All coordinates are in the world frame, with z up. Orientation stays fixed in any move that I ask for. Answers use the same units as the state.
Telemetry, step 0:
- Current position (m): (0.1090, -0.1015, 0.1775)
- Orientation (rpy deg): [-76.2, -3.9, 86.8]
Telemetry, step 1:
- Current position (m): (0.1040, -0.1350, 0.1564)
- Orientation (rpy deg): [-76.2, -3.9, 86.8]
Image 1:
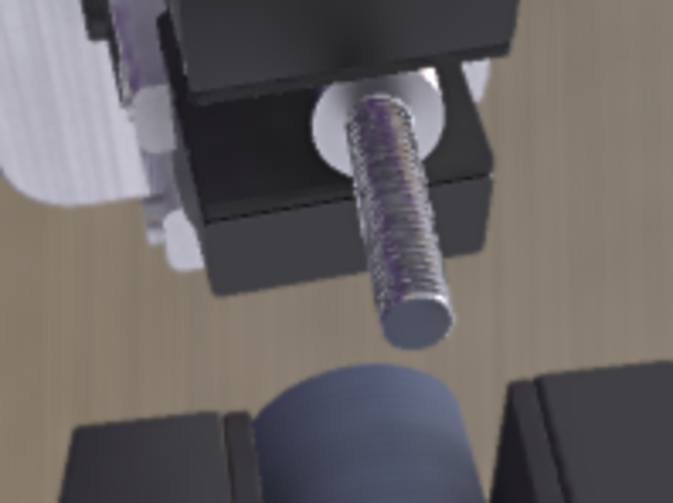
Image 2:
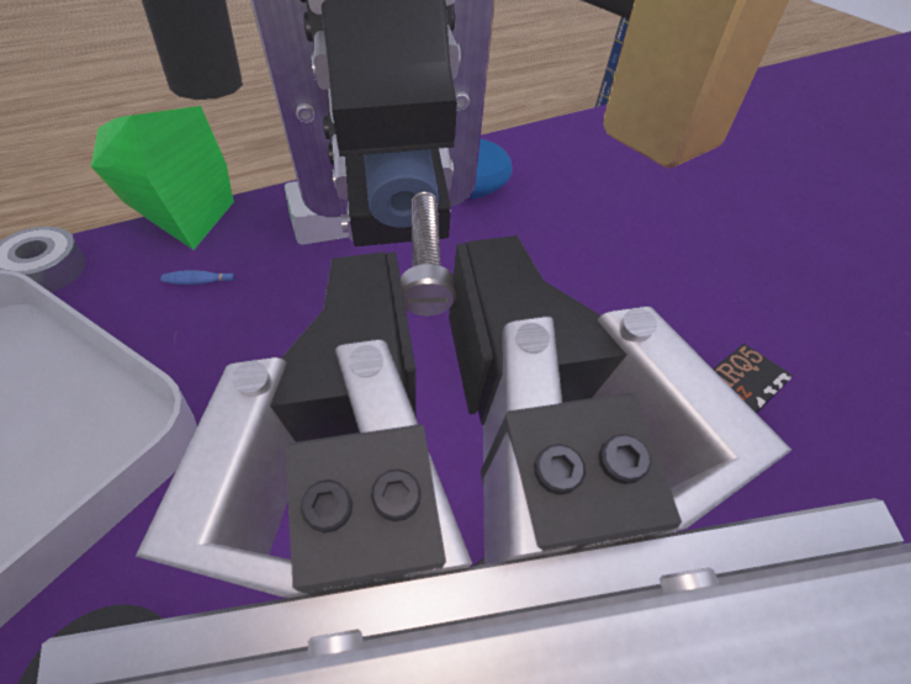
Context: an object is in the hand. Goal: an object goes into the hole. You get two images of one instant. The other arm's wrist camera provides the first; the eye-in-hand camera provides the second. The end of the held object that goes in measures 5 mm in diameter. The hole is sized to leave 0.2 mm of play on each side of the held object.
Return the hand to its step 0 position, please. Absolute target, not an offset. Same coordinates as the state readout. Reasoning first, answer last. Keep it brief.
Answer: Now at (0.1040, -0.1350, 0.1564)
Move by (0.0050, 0.0335, 0.0211)
x: 0.1040 + 0.0050 = 0.1090
y: -0.1350 + 0.0335 = -0.1015
z: 0.1564 + 0.0211 = 0.1775
Final answer: (0.1090, -0.1015, 0.1775)
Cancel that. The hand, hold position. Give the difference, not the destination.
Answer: (0.0000, 0.0000, 0.0000)
